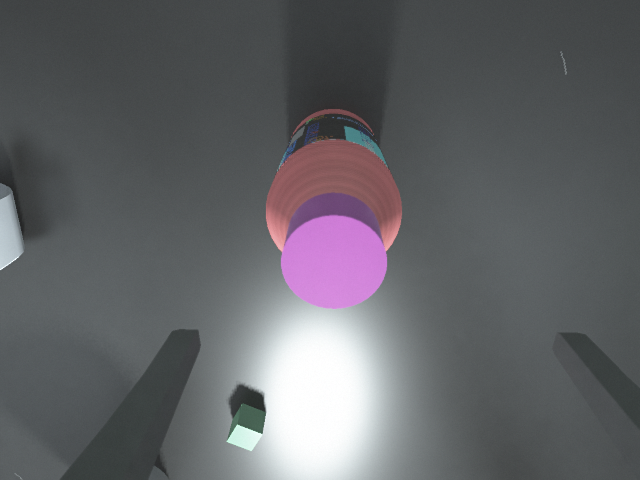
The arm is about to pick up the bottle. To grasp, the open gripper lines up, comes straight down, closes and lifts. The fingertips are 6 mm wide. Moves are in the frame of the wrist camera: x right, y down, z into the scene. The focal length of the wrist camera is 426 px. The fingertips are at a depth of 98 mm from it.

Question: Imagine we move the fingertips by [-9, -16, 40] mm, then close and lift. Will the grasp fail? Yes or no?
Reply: Yes

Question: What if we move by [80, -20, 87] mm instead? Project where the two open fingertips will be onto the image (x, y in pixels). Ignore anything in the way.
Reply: [439, 245] and [628, 245]

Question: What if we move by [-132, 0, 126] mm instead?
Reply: [17, 282] and [169, 283]

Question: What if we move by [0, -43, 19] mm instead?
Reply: [219, 164] and [516, 163]
